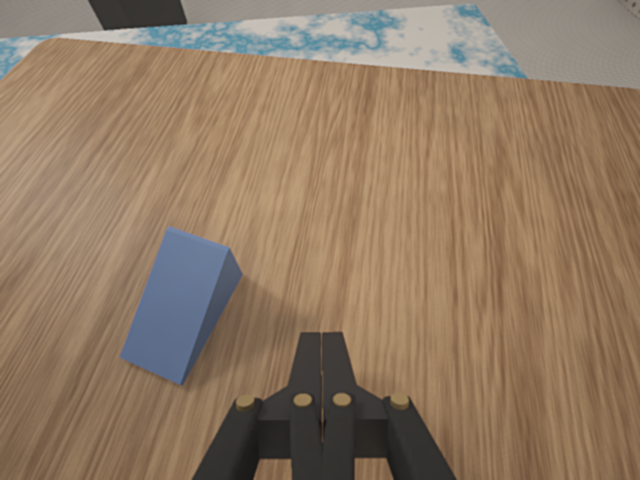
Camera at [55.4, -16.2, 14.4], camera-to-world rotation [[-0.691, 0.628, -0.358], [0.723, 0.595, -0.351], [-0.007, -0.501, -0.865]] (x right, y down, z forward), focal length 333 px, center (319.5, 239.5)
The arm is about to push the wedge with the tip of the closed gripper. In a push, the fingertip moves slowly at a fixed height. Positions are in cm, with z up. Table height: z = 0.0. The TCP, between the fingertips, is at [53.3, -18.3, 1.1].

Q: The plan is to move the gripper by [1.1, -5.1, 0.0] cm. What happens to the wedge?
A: It slides, and turns counterclockwise by about 20° (seen from above).

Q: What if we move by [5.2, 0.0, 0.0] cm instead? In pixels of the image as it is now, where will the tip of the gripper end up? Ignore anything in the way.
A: [214, 460]

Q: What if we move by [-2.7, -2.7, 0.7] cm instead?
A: [319, 251]
